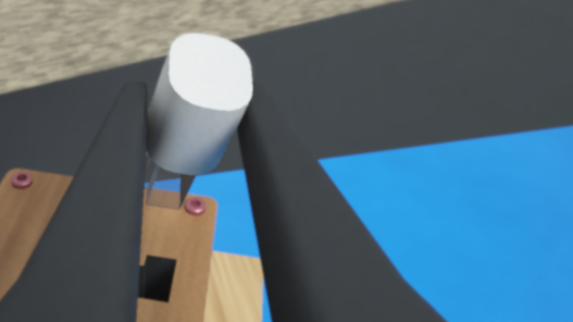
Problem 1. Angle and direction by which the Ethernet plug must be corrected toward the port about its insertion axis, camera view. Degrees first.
10° clockwise
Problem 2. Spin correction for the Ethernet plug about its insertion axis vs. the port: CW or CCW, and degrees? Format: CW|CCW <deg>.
CW 10
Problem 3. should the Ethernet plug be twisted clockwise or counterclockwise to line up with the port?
clockwise
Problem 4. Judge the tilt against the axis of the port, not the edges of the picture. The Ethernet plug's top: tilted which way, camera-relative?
Toward the camera.
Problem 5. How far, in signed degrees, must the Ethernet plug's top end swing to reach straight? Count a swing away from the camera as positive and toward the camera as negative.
+17°
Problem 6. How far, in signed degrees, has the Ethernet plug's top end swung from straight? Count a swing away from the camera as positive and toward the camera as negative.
-17°
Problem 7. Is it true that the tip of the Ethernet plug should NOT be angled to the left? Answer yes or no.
yes
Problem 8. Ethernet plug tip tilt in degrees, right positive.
-11
